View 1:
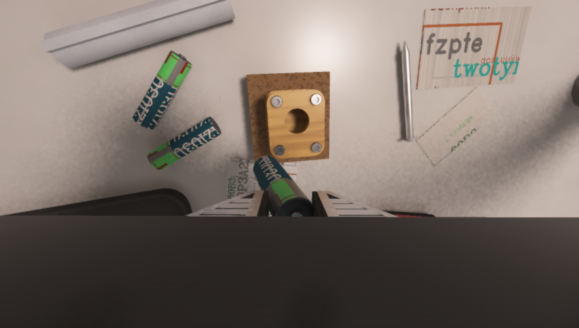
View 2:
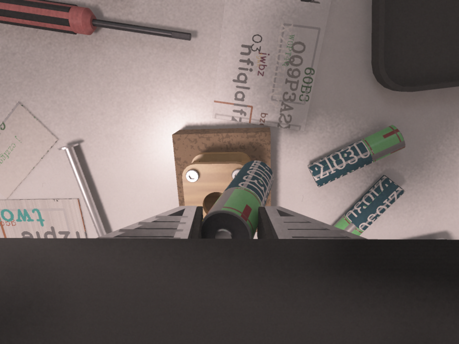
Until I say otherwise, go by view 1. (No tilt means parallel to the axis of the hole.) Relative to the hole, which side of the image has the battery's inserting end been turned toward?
Left
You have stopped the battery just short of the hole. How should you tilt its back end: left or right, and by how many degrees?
Left, 8.4°
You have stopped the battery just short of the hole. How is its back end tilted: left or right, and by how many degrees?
Right, 8.4°
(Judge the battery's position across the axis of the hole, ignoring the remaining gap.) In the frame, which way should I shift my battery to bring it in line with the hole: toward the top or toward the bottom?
top
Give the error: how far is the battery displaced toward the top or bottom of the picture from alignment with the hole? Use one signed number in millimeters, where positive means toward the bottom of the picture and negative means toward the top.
+21.9 mm
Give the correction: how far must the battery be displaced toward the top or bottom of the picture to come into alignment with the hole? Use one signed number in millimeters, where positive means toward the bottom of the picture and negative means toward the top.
-21.9 mm
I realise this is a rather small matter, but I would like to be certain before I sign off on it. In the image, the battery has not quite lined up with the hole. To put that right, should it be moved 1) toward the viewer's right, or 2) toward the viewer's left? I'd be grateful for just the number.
1
